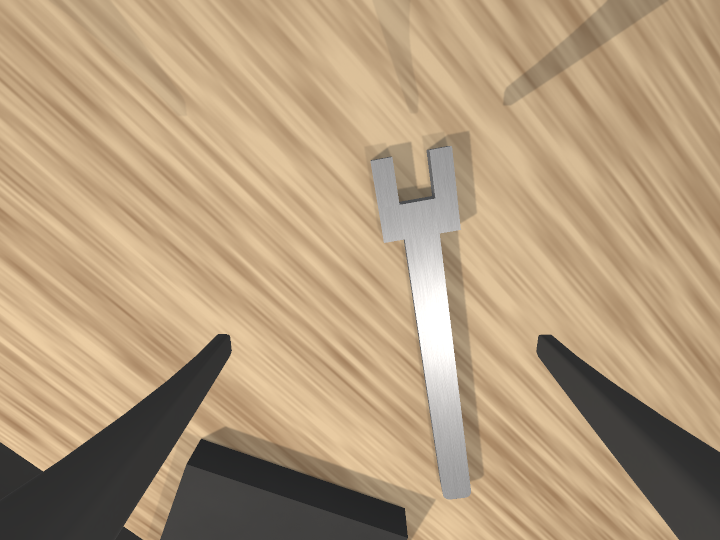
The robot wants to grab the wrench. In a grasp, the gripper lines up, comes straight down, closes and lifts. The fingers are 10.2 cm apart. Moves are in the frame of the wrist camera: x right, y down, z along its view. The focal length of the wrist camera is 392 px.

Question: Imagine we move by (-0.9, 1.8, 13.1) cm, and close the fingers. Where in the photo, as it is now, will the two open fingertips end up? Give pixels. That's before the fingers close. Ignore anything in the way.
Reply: (281, 333) and (434, 333)

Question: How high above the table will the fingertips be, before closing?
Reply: 0.8 cm

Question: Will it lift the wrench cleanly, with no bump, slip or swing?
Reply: No.

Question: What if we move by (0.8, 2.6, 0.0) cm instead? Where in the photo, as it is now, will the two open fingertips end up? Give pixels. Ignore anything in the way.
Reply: (253, 421) and (559, 423)

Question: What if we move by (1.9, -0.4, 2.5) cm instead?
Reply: (298, 320) and (555, 320)
